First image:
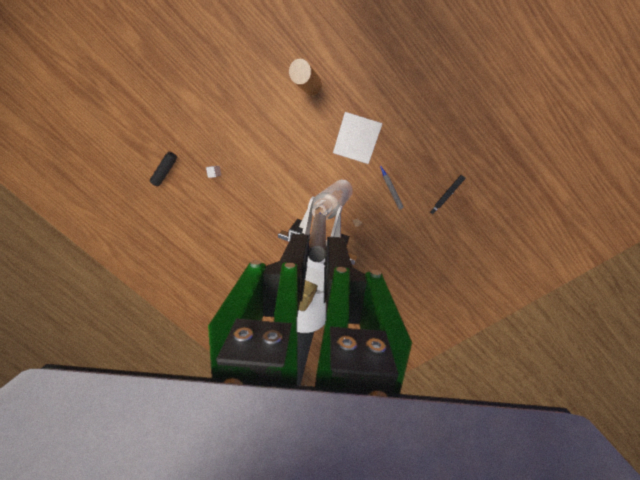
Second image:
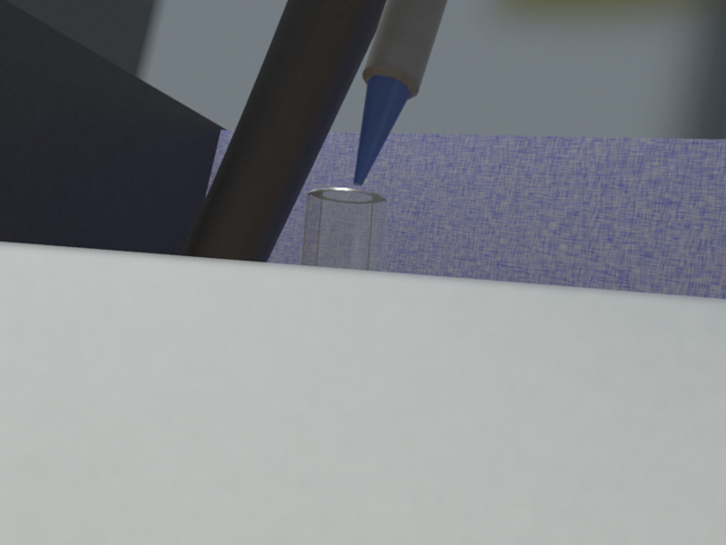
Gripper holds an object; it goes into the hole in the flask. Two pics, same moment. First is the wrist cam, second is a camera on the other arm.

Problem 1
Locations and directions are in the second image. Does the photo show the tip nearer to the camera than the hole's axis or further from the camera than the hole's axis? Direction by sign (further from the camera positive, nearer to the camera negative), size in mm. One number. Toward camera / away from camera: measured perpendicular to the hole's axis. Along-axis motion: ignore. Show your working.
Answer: The second image: tip at x=357, y=184, hole at x=347, y=196
The first image: tip at x=320, y=213, hole at x=319, y=212
Let g be the gap along the axis, d the offset away from the second image's camera, and s the offset to the right in the second image
s ≈ 1.6 mm
In the second image it looks 2.3 mm out along the axis: 0.98 g - 0.19 d = 2.3
In the first image it looks 0.0 mm out along the axis: 0.36 g - 0.81 d - 0.46 s = 0.0
Solving: g = 2.4 mm, d = 0.1 mm
=> 0.1
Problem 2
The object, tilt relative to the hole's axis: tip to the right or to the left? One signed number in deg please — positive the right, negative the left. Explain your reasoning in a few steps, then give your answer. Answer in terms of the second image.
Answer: Tip at x=357, y=184
30 mm back along its center line: x=406, y=33
If it were straight, that would be at x=370, y=20
The difference has a component of 37.5 px to the right
At about 5.45 px/mm, that's 37.5 / 5.45 = 6.9 mm
Its tail end leans asin(6.9 / 30) = 13° that way, so its tip points to the left
=> -13
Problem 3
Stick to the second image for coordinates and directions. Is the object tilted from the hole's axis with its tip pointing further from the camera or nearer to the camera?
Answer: Nearer
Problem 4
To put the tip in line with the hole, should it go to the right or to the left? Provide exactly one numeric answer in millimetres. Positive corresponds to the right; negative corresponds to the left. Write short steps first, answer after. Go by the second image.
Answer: Tip at x=357, y=184, hole at x=347, y=196
Gap along the axis ≈ 2.3 mm
Pushed straight in, it lands at x=356, y=197
Its miss has a component of 9.0 px to the right
Scale that way ≈ 5.59 px/mm
Offset = 9.0 / 5.59 = 1.6 mm
=> -1.6
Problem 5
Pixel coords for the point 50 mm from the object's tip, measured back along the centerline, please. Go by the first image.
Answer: x=318, y=231
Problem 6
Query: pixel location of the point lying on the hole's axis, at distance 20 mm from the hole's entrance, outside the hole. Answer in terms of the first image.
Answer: x=313, y=217
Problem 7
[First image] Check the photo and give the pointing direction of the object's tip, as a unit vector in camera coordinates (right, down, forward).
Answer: [0.03, -0.36, 0.93]
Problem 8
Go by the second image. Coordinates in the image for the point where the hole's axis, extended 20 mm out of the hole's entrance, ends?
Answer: x=356, y=86
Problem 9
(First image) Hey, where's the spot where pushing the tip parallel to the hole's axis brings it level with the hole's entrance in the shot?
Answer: x=320, y=212
